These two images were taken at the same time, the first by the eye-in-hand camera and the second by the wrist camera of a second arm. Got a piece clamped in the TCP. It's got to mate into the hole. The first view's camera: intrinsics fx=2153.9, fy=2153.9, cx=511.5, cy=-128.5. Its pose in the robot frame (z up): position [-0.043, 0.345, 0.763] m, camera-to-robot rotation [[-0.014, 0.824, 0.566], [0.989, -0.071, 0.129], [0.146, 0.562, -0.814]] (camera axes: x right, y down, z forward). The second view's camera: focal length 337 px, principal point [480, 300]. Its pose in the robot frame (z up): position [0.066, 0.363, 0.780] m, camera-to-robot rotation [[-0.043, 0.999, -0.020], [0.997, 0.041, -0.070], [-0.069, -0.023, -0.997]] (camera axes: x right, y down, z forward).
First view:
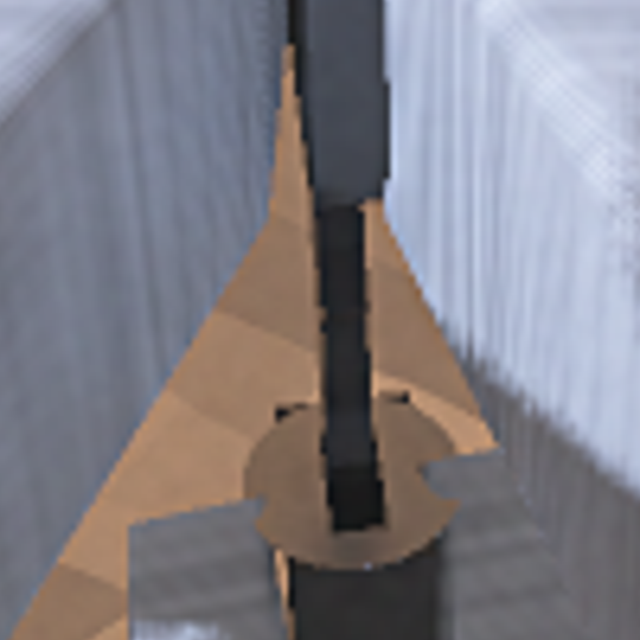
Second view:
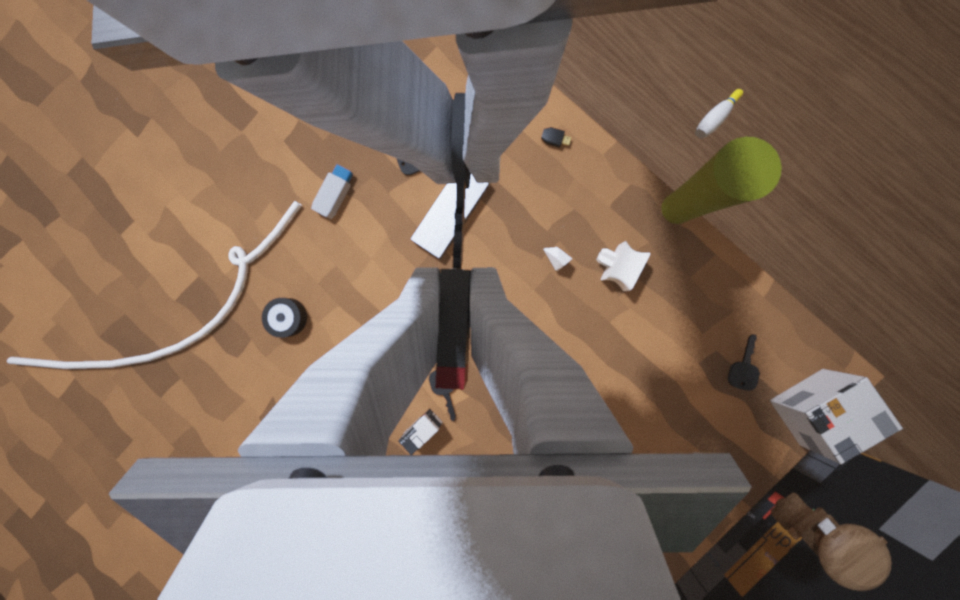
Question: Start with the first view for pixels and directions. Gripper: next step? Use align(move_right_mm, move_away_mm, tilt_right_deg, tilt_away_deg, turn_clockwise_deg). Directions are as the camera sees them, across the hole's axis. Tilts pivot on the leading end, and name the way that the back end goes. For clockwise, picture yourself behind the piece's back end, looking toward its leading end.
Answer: align(0.2, 0.0, 0, 0, 0)
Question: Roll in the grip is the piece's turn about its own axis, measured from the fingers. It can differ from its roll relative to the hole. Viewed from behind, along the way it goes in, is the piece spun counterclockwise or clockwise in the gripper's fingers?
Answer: counterclockwise
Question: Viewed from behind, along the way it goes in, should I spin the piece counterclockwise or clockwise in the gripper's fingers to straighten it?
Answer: clockwise
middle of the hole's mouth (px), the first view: [353, 479]
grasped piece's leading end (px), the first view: [348, 468]
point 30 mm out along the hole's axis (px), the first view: [335, 68]
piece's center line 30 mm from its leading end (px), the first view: [330, 55]
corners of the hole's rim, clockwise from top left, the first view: [318, 432], [374, 426], [389, 527], [331, 534]
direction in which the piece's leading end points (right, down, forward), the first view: [-0.01, 0.84, 0.55]
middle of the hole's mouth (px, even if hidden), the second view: [457, 271]
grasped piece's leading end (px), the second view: [457, 268]
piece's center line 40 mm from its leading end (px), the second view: [463, 137]
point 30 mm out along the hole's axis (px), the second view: [462, 172]
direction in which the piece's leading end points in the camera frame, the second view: [-0.05, 1.00, -0.04]
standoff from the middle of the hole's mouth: 1 mm
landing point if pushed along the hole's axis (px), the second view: [456, 271]
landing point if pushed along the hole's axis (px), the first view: [349, 478]
